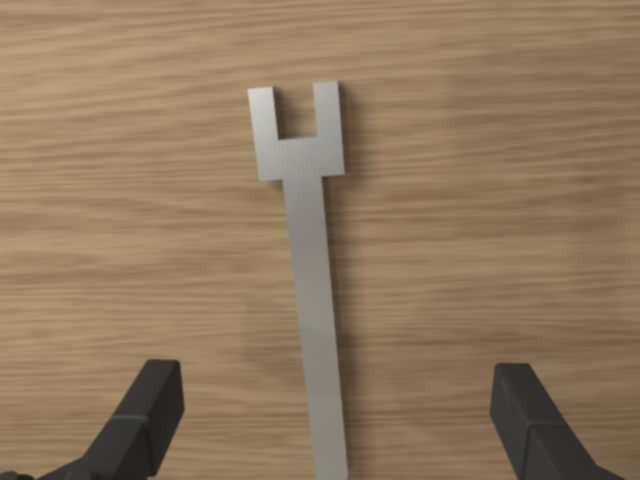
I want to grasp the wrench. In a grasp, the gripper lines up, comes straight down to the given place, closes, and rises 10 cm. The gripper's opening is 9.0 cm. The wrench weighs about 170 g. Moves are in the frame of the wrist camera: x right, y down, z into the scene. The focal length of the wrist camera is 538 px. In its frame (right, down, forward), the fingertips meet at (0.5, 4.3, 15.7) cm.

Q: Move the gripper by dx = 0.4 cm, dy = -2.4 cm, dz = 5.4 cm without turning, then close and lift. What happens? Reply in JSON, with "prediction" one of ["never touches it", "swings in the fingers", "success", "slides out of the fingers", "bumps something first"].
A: {"prediction": "success"}

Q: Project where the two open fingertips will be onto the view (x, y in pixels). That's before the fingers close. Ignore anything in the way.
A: (228, 287) and (458, 289)

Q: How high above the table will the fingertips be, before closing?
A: 0.5 cm

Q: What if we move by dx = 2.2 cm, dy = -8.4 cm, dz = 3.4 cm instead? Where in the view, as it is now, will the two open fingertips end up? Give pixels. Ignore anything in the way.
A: (268, 126) and (523, 125)

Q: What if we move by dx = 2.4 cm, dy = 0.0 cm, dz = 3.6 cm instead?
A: (274, 359) and (526, 361)
